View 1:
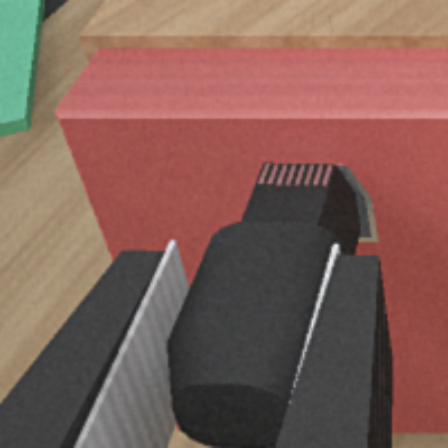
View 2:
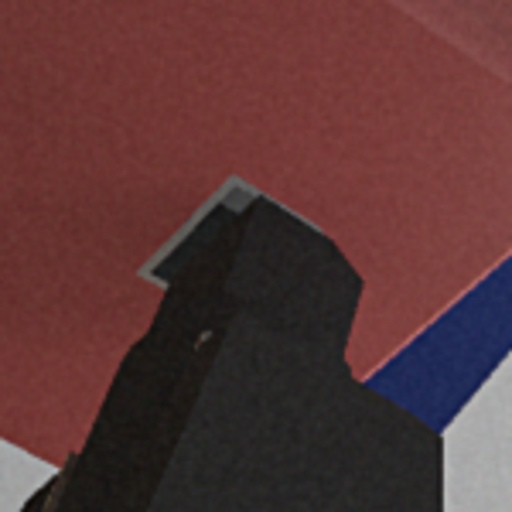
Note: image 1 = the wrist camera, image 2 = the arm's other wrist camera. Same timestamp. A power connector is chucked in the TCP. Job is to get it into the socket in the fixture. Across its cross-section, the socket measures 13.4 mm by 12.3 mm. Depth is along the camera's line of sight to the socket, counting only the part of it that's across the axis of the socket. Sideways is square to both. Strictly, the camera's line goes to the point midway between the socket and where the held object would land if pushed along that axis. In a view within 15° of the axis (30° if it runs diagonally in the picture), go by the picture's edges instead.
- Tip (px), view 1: [306, 196]
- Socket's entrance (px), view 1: [315, 204]
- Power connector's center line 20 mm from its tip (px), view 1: [263, 325]
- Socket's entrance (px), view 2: [254, 266]
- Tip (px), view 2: [275, 271]
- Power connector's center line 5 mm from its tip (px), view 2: [259, 315]
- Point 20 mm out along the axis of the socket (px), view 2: [181, 462]
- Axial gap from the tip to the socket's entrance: 0 mm
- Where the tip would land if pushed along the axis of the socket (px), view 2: [275, 270]
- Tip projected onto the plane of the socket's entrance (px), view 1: [306, 195]
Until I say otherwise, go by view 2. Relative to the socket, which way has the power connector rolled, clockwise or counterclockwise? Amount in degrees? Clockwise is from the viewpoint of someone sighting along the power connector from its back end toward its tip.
2 deg clockwise
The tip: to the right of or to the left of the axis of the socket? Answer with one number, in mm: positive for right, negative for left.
2
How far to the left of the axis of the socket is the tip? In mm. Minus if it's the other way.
-2
